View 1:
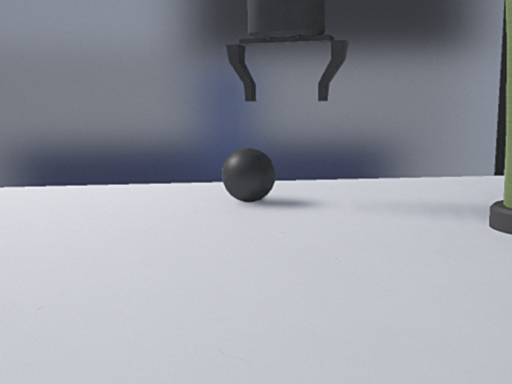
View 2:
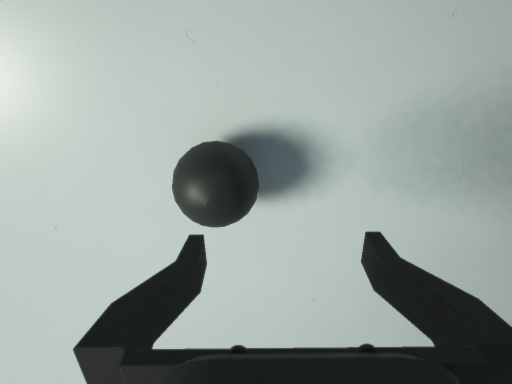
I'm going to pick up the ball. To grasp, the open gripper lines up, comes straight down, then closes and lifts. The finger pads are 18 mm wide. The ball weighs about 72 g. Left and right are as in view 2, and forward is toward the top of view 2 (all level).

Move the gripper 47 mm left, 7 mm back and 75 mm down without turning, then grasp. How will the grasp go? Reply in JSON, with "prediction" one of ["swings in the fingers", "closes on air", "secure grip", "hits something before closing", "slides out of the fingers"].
{"prediction": "secure grip"}

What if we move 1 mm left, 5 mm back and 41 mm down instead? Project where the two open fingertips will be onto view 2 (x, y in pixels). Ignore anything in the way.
(214, 215) and (340, 213)

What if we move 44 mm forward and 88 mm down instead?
(220, 114) and (334, 112)

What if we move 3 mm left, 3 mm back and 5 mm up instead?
(197, 261) and (357, 259)

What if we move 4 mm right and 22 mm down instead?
(218, 224) and (357, 222)
